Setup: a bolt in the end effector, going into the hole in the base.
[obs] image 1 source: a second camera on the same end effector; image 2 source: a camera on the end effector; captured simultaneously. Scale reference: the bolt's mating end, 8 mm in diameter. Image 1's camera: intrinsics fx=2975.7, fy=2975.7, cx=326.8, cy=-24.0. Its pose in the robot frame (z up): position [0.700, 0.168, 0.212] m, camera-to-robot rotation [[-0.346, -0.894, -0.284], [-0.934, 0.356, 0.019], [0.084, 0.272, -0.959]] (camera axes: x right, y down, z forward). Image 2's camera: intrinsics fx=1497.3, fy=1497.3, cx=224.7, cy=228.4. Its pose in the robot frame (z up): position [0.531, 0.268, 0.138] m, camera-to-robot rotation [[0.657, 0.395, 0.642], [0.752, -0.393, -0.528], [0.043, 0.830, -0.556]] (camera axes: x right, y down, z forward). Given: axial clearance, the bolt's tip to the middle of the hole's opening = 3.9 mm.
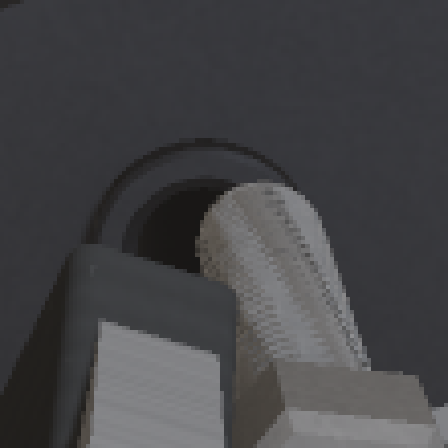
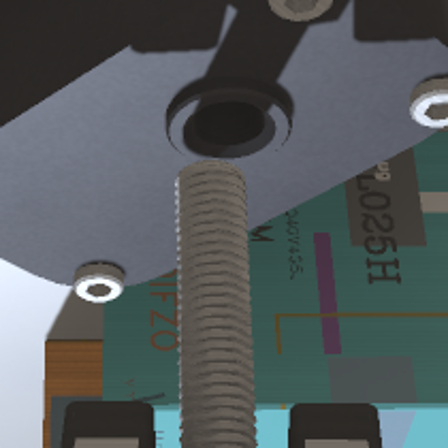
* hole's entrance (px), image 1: [203, 255]

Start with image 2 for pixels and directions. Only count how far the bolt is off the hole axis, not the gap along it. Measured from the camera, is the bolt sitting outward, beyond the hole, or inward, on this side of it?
Outward

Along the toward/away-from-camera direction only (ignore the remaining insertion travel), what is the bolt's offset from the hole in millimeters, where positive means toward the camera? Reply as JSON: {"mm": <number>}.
{"mm": -3.4}
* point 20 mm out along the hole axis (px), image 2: [237, 283]
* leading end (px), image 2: [210, 178]
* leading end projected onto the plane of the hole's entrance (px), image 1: [256, 217]
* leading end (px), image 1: [259, 240]
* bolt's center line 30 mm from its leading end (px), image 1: [310, 430]
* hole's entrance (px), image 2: [229, 130]
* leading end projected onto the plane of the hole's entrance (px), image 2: [209, 150]
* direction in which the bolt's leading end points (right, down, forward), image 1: [-0.11, -0.24, 0.96]

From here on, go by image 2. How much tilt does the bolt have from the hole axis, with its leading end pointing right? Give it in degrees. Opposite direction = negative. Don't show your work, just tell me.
1

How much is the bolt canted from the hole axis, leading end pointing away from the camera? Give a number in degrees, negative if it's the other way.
-2

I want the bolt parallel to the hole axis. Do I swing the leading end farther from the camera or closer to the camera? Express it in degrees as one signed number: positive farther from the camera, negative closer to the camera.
2
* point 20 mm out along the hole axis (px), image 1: [219, 384]
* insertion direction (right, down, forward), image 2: [-0.04, -0.83, 0.56]
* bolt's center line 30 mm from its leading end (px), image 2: [217, 424]
